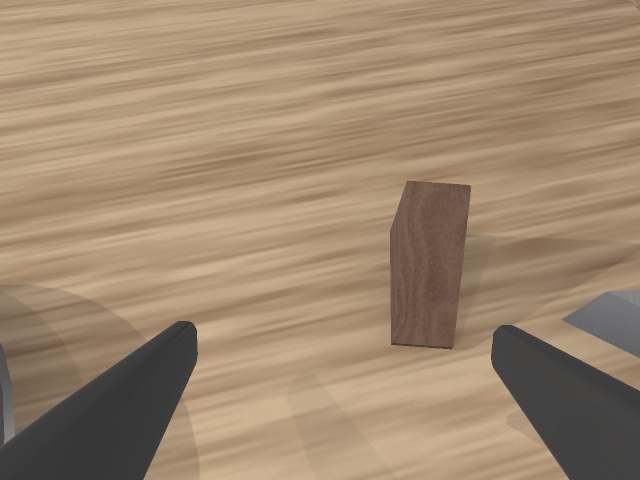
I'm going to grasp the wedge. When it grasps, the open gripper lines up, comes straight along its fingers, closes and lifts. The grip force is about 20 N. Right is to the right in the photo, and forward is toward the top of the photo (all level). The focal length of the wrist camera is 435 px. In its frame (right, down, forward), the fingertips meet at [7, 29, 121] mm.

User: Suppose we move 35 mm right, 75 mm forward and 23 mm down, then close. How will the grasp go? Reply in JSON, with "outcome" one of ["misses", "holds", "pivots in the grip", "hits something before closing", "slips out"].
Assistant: {"outcome": "holds"}

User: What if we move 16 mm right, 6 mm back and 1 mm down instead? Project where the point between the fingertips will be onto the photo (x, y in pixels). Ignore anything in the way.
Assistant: [403, 367]

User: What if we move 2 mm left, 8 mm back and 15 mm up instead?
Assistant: [343, 361]

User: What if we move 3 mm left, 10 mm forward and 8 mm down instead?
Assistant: [331, 316]

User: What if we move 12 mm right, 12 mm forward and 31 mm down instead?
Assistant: [372, 334]

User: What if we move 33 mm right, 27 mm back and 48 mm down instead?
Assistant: [431, 459]
